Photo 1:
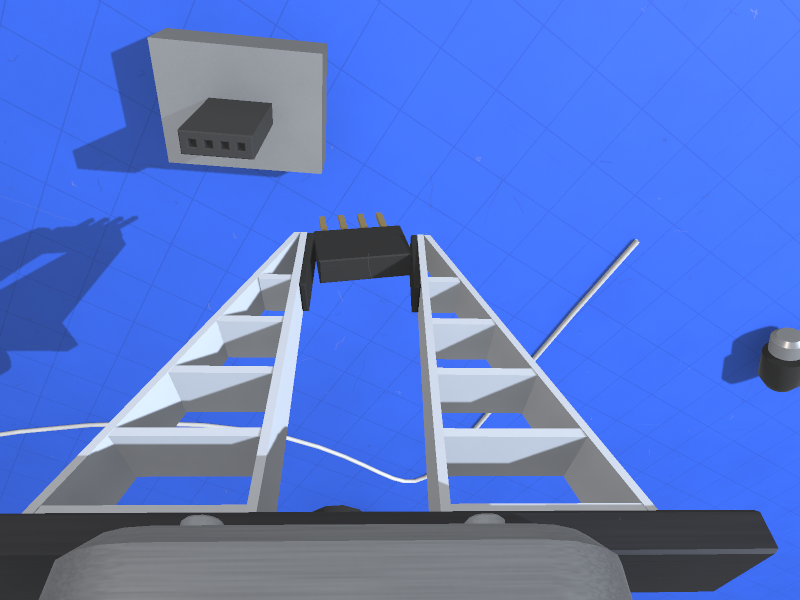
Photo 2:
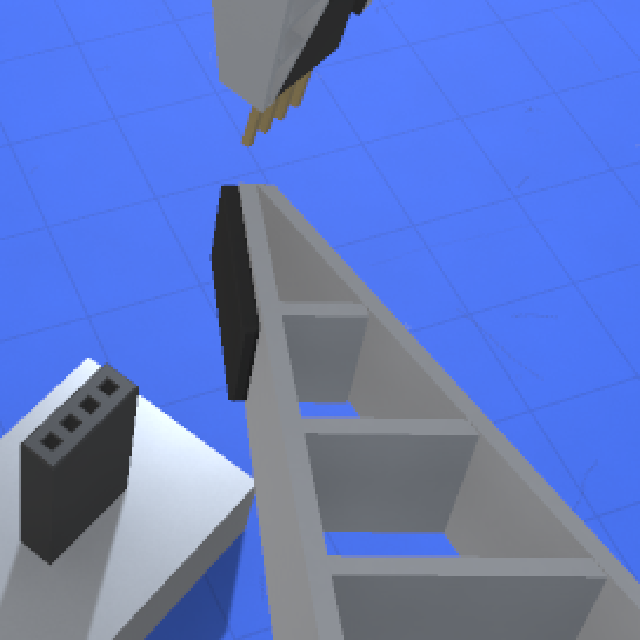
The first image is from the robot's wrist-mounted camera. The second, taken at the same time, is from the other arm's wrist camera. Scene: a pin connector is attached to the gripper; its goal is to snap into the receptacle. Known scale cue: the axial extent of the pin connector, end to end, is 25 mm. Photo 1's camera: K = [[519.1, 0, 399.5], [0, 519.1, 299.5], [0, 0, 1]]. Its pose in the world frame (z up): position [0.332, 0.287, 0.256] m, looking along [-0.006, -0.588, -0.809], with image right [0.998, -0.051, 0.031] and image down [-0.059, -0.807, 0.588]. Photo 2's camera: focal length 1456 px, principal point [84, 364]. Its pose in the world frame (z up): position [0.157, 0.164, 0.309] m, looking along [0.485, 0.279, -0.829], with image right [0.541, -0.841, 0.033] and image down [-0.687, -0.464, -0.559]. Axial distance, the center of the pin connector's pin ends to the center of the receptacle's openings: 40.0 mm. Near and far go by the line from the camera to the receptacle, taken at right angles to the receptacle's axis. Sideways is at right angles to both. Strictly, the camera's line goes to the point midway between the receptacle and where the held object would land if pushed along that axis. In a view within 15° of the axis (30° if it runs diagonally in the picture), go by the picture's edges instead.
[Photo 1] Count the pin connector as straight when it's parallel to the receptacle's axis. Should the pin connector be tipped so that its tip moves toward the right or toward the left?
Its tip should move toward the right.
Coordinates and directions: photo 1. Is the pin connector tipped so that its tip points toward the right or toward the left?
Its tip points toward the left.
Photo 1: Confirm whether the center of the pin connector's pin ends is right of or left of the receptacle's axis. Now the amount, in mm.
Right, 42.0 mm
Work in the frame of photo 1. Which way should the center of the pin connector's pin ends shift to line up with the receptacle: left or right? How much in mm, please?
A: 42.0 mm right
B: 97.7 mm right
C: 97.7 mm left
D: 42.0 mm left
D
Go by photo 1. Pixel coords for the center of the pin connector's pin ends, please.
[350, 216]
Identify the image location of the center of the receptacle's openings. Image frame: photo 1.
[216, 145]
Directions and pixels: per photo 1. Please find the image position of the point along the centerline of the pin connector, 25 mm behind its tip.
[366, 267]
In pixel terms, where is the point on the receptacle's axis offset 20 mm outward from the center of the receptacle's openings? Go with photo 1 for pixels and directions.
[198, 169]
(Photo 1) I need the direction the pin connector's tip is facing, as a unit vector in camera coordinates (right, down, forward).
[-0.22, -0.59, 0.78]
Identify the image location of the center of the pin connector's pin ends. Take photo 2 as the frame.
[271, 123]
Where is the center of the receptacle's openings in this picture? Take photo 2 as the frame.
[80, 413]
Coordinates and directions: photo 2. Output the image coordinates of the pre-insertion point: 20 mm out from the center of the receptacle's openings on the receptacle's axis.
[84, 349]
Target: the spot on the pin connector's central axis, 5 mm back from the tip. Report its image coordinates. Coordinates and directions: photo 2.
[279, 99]
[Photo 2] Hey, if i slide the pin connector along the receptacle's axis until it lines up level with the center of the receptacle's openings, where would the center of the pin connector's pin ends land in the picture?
[241, 270]
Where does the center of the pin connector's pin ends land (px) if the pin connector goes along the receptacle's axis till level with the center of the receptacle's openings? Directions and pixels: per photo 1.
[356, 161]
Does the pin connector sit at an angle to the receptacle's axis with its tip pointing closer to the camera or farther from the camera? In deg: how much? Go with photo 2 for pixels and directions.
Closer, 9 degrees
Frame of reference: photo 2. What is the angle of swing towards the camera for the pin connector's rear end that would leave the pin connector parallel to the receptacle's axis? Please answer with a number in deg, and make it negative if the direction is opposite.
9
